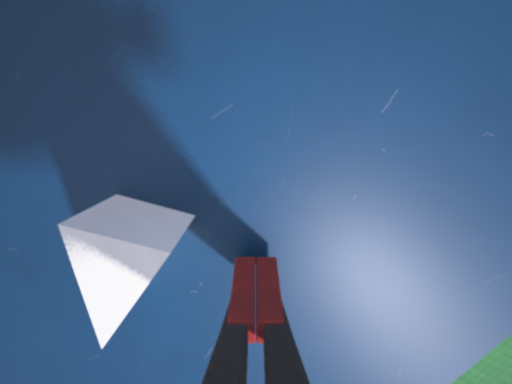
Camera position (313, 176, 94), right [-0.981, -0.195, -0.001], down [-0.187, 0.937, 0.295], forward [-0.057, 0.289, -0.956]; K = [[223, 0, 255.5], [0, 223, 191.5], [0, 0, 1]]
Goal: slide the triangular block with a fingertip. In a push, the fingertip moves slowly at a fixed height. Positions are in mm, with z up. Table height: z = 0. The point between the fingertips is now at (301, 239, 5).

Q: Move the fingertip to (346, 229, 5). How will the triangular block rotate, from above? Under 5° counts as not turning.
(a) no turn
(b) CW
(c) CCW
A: c
